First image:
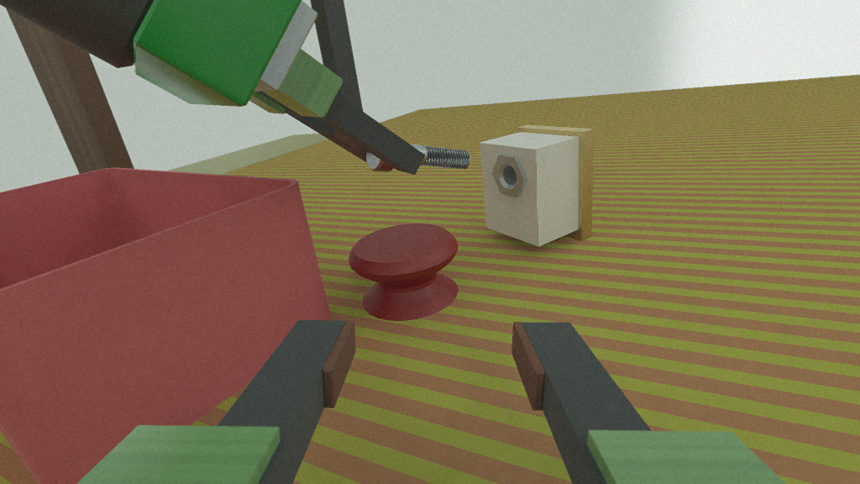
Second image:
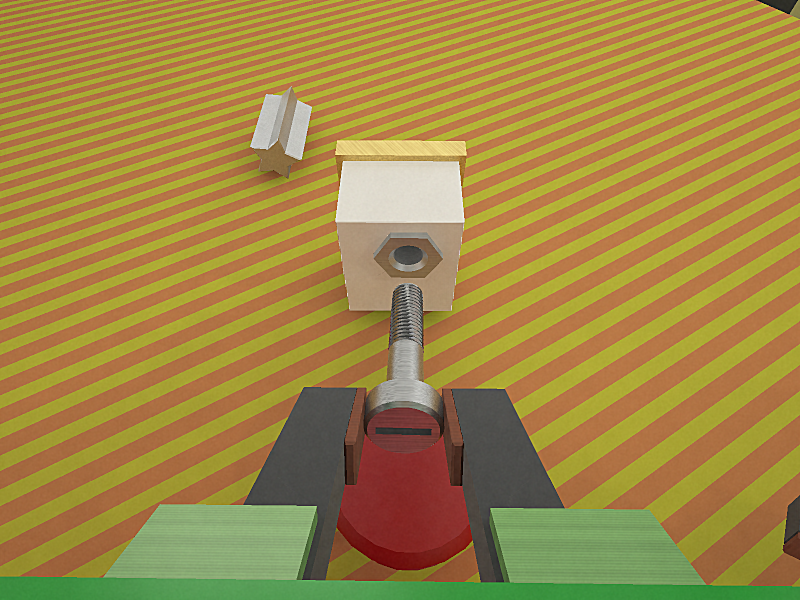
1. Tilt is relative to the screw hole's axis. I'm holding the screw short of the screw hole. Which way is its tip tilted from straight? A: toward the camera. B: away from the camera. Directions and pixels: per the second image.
B
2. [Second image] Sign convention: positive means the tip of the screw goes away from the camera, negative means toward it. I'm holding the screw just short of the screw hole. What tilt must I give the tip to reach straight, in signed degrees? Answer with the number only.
-17
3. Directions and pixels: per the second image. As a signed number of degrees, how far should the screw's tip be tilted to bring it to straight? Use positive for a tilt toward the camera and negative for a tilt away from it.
+17°
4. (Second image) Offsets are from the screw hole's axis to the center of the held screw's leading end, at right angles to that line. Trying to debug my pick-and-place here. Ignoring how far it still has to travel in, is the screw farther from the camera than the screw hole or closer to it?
Closer
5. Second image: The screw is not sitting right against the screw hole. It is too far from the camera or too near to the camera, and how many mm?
Too near to the camera, by 15.7 mm.
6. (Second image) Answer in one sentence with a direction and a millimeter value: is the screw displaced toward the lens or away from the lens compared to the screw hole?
It is displaced 15.7 mm toward the lens.
